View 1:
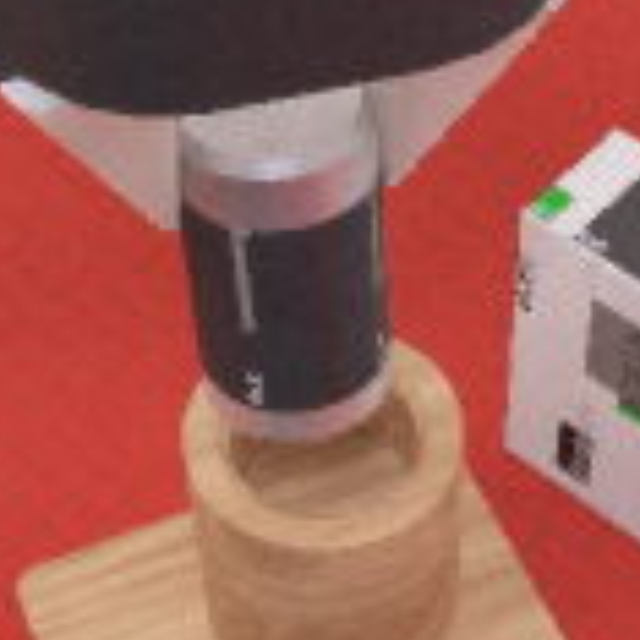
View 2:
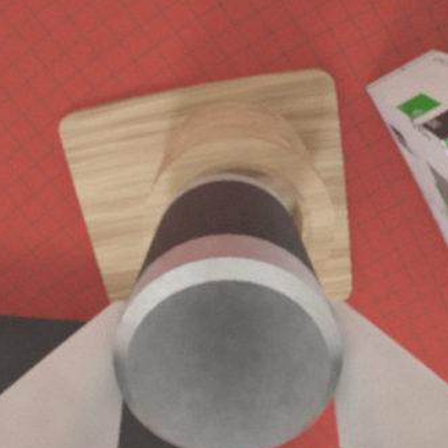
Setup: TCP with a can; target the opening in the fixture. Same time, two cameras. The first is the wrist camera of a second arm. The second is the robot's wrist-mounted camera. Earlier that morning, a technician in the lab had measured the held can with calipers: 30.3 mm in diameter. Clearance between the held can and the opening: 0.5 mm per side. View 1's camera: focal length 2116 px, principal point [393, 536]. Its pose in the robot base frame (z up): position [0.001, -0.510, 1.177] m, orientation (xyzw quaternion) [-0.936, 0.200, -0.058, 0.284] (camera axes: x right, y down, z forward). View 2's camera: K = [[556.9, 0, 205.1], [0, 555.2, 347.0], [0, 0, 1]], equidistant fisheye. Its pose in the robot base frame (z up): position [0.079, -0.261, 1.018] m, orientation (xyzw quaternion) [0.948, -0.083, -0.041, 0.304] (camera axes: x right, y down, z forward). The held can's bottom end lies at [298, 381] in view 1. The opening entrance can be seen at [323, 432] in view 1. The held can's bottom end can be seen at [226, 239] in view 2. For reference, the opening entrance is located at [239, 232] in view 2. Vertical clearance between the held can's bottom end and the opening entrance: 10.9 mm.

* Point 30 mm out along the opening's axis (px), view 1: [316, 315]
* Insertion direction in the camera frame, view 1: [0.00, 0.55, 0.83]
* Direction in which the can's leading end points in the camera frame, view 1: [0.04, 0.65, 0.76]
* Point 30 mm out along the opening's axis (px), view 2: [243, 294]
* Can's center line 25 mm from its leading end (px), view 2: [227, 281]
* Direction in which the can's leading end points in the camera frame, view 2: [0.03, -0.48, 0.88]
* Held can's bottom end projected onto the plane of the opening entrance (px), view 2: [226, 220]
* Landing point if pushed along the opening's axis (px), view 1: [300, 421]
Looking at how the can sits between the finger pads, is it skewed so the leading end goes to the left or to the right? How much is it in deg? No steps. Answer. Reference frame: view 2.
0 degrees
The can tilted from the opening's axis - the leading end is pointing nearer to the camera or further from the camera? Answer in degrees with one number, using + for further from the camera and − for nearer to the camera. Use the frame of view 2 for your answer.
+7
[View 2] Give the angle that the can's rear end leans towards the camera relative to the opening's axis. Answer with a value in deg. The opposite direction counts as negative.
+7
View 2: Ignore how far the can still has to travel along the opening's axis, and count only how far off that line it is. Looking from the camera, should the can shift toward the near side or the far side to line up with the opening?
Far side
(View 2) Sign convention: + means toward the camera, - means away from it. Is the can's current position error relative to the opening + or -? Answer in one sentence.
The error is +.
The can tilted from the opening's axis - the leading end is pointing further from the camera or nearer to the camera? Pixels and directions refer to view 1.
Nearer
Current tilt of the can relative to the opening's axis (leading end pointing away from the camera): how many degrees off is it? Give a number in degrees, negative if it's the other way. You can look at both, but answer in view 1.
-7
